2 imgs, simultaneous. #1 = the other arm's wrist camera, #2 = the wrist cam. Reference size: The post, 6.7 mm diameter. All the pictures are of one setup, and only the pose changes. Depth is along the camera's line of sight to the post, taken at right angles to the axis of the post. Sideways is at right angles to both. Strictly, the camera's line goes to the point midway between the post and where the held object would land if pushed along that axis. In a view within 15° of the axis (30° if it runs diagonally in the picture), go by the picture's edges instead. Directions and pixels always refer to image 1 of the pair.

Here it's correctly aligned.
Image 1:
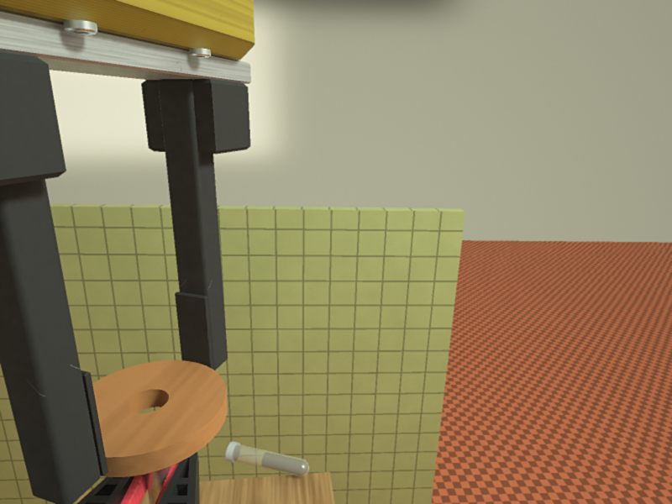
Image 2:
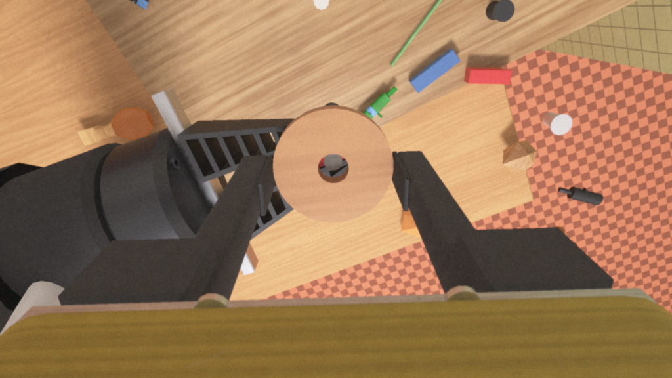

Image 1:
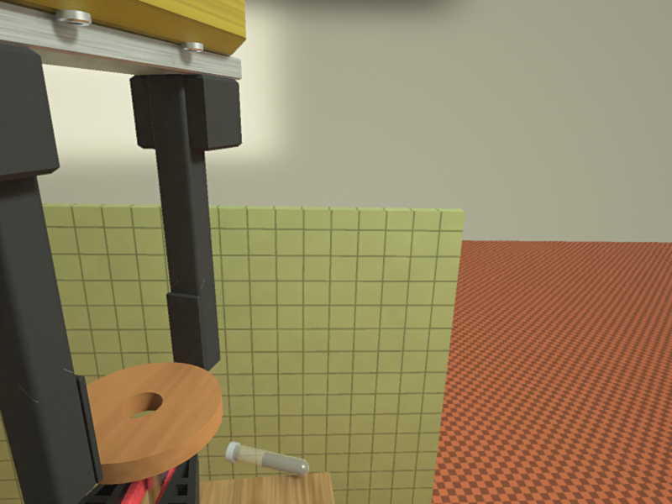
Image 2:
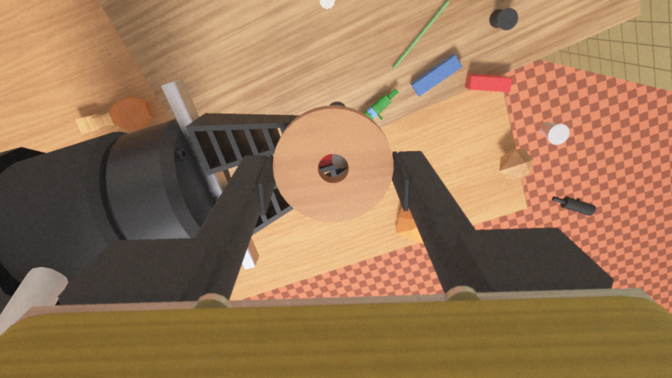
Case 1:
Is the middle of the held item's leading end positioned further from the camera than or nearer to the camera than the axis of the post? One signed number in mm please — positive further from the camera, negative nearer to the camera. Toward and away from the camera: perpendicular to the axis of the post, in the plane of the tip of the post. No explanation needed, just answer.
-2.4
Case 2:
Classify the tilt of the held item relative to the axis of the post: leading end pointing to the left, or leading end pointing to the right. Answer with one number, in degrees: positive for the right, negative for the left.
0
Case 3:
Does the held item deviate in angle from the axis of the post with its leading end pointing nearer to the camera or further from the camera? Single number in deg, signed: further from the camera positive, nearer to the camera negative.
0

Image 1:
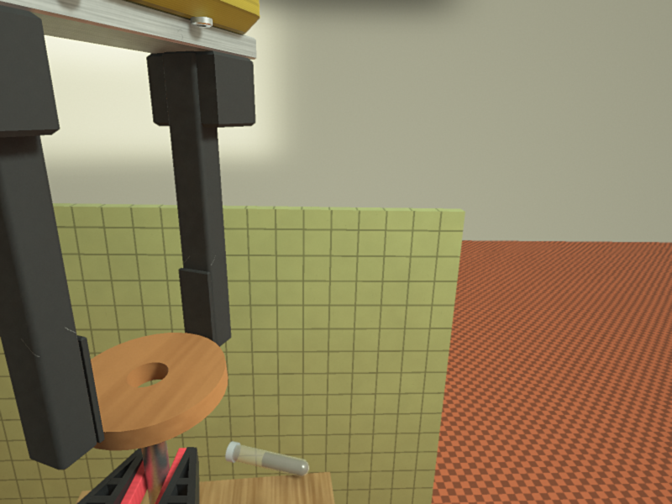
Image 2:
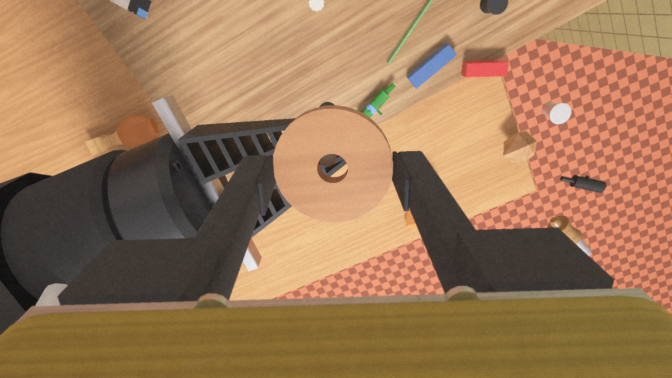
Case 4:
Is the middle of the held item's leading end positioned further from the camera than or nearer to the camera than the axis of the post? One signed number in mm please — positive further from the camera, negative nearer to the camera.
2.4
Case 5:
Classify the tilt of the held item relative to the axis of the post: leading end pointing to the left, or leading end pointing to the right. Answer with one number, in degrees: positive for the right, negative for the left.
4
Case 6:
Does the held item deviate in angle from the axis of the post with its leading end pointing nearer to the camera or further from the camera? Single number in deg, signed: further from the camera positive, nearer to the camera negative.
4

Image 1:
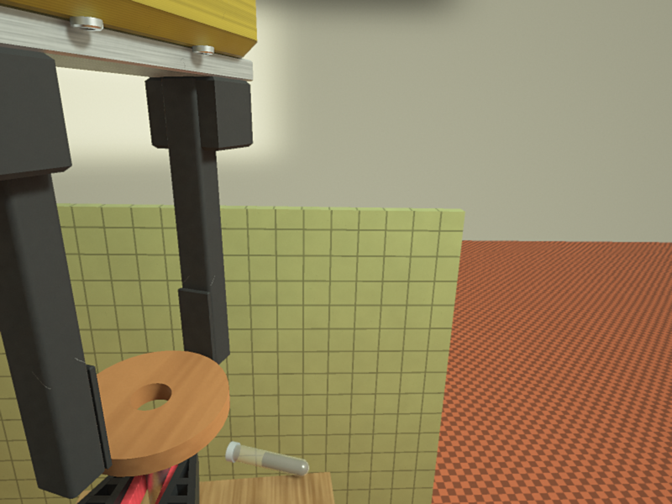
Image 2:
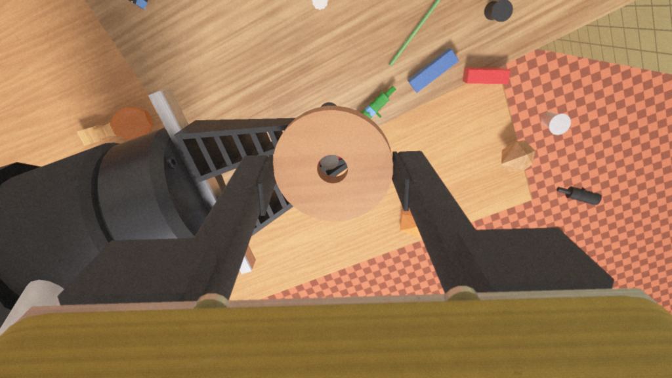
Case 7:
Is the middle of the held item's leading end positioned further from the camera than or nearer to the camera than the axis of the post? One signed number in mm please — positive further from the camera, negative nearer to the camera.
1.2
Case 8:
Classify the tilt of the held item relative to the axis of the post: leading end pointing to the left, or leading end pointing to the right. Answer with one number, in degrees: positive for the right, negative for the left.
1
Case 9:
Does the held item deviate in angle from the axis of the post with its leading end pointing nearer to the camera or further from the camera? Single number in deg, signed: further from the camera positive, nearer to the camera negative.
6

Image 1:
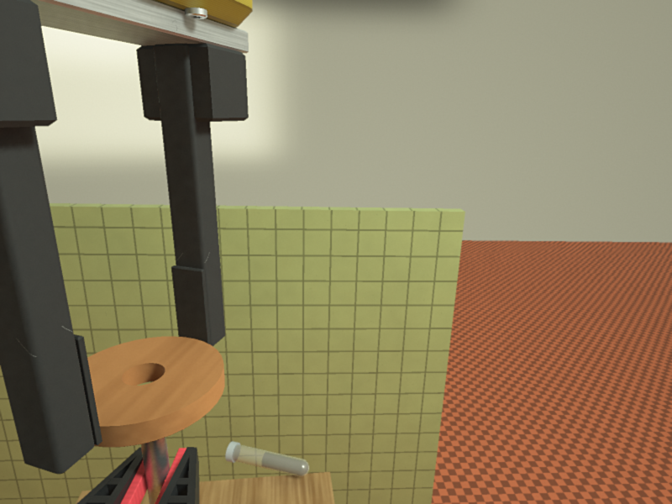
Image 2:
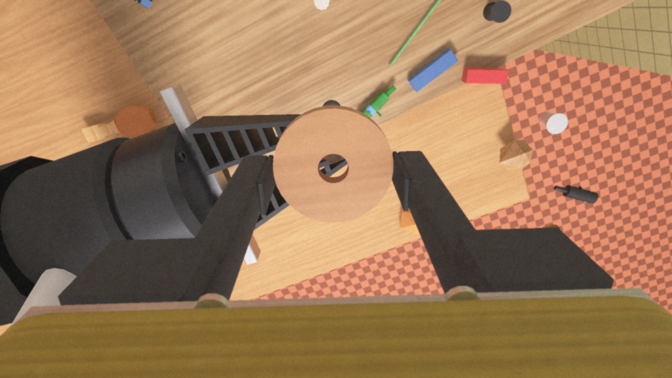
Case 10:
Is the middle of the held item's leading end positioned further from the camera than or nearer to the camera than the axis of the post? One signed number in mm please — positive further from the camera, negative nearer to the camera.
0.1
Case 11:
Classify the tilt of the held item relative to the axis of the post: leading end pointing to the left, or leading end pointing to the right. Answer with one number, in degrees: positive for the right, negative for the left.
0
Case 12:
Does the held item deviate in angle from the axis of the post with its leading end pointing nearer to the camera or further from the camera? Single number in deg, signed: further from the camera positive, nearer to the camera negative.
0
